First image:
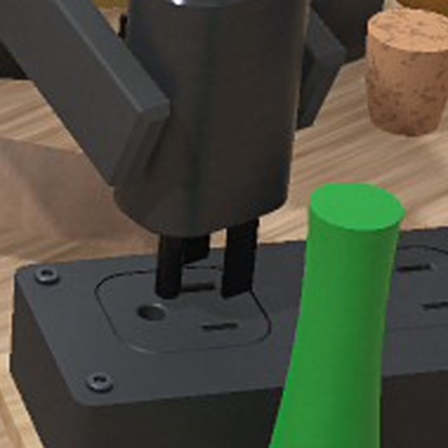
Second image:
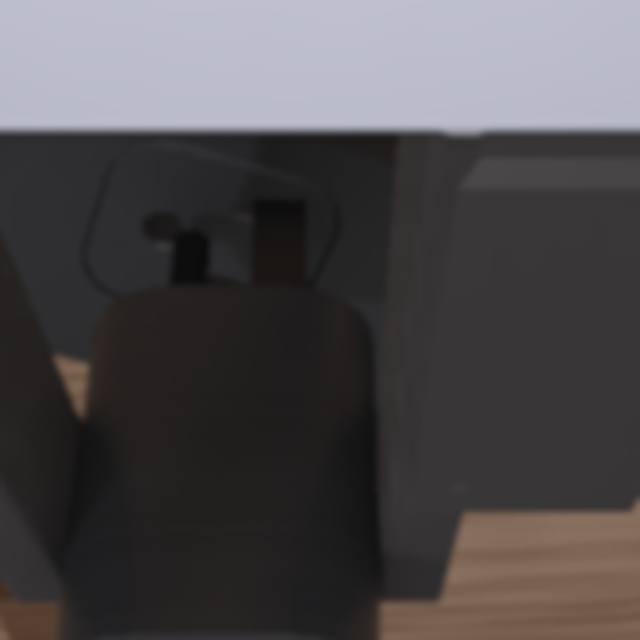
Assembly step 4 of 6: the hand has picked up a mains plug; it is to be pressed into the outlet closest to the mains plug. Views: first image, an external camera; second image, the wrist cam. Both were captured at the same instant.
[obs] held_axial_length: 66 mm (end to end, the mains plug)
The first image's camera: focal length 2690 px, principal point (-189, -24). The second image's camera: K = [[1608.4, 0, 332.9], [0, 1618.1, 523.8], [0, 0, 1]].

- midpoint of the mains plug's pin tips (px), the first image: (192, 285)
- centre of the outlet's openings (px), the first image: (182, 308)
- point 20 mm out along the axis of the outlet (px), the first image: (191, 215)
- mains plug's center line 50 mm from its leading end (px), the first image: (215, 46)
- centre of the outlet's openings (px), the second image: (209, 242)
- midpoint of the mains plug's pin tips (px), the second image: (239, 240)
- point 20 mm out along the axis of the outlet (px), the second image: (201, 359)
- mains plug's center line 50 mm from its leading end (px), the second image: (223, 572)
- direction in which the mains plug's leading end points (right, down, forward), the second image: [0.00, -0.79, 0.61]
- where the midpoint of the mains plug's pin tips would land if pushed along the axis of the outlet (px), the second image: (240, 227)
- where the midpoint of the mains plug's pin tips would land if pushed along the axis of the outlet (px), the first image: (191, 296)
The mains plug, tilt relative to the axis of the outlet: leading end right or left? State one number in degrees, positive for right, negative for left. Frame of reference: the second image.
-0.1
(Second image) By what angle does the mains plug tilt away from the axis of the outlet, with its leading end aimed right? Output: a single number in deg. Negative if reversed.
-0.1
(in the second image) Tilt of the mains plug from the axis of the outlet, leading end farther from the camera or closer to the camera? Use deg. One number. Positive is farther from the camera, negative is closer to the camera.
0.0
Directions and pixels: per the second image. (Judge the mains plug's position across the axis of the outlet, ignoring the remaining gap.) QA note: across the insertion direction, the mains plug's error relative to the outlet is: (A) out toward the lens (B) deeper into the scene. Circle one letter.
A
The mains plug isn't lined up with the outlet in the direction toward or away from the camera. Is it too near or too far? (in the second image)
Too near
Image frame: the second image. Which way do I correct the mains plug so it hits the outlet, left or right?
left
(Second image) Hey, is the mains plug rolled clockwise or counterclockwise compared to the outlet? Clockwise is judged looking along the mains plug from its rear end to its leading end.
counterclockwise
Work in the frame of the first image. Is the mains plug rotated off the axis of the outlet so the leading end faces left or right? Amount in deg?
left, 0.1 degrees
